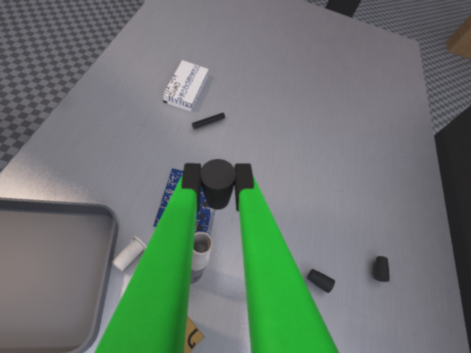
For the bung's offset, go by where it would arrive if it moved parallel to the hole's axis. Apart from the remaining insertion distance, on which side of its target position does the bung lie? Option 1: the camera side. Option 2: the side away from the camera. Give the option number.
1

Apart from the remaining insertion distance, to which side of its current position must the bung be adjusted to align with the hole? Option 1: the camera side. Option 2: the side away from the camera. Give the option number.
2

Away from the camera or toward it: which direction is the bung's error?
Toward the camera.

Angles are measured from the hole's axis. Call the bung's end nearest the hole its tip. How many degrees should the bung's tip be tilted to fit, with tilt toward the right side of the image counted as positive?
-8°

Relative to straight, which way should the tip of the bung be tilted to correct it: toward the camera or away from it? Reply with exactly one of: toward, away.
toward
